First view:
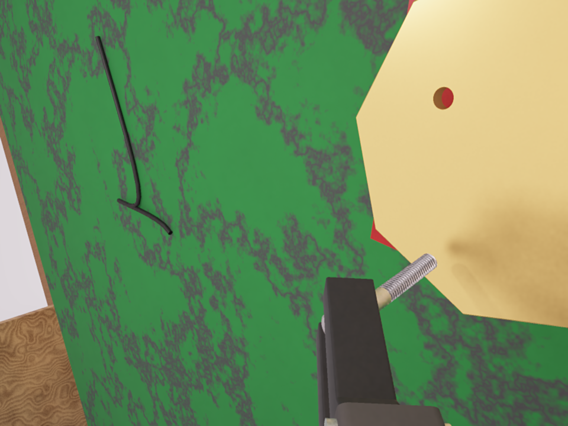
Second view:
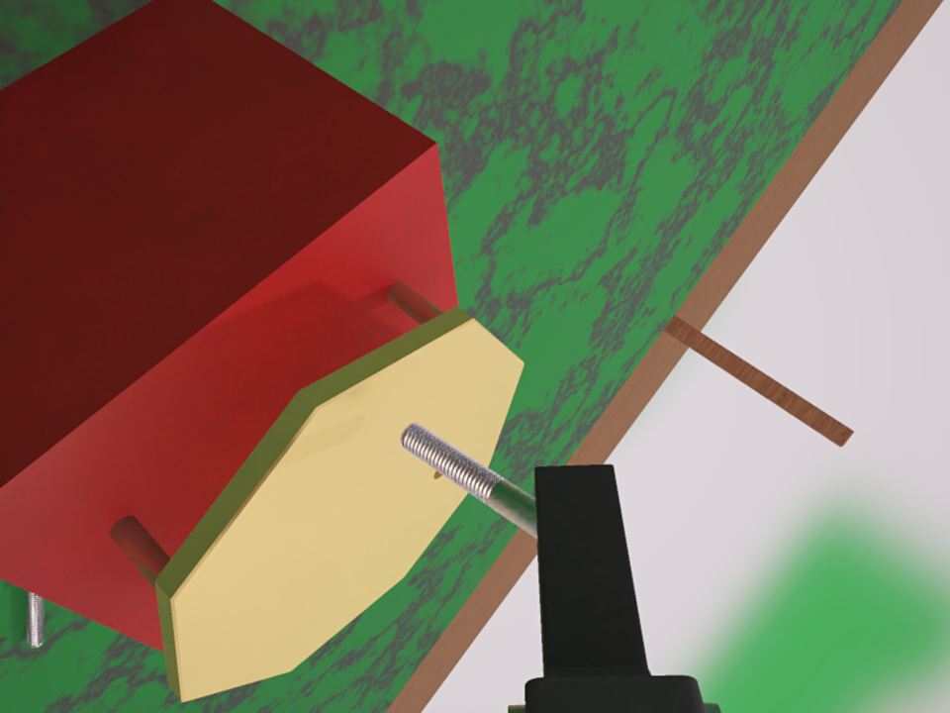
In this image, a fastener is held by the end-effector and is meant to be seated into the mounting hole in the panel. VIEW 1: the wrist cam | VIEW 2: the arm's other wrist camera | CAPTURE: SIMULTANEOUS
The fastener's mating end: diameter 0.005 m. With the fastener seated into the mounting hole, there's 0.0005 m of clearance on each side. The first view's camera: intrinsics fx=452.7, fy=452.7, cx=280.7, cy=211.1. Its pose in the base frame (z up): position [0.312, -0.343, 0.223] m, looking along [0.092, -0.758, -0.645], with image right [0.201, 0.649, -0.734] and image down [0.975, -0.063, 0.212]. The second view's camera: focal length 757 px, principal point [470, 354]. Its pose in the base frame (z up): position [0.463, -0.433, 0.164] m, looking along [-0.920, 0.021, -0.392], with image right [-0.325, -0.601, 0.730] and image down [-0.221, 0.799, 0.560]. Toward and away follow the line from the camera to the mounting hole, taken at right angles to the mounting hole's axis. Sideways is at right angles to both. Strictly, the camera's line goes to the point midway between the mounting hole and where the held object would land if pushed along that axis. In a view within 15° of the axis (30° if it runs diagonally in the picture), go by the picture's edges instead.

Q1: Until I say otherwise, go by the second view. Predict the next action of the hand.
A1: Tilt the fastener's rear end 5.9° down in the image and 11.8° away from the camera, pivoting on its tip. Shift the fastener 0.7 mm down in the image and 43.8 mm away from the camera. Then slide it straight in.
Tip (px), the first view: [430, 260]
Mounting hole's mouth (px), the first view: [443, 98]
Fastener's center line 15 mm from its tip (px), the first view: [395, 286]
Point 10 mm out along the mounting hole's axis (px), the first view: [423, 100]
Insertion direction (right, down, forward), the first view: [0.73, -0.21, 0.65]
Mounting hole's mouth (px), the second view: [442, 468]
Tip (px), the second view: [409, 434]
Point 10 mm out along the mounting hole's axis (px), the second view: [475, 496]
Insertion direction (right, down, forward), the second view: [-0.73, -0.56, 0.39]
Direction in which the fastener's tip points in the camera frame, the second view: [-0.73, -0.40, 0.55]
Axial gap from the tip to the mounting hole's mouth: 6.9 mm
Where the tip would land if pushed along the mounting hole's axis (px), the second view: [381, 410]
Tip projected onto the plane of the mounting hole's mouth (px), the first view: [442, 254]
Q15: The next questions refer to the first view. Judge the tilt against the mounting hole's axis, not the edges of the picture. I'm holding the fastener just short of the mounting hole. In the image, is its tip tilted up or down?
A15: Up
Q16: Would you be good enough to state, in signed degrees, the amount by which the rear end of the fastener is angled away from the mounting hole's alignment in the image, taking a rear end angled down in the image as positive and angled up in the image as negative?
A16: +9.0°
